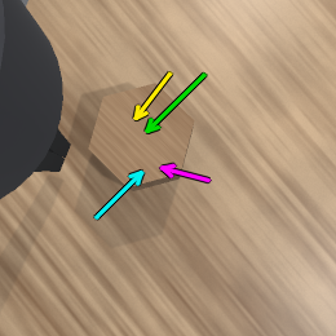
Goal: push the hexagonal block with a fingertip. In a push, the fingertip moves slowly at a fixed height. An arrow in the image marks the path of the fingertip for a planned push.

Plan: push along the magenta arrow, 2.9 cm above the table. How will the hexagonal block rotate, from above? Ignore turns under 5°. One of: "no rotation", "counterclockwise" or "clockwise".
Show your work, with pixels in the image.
The push goes from (208, 180) to (162, 168).
In the image, it goes mostly left.
The center of mass is at (143, 140).
The push's line passes below the center of mass.
Pushing left, below the center of mass, turns it clockwise.
Answer: clockwise
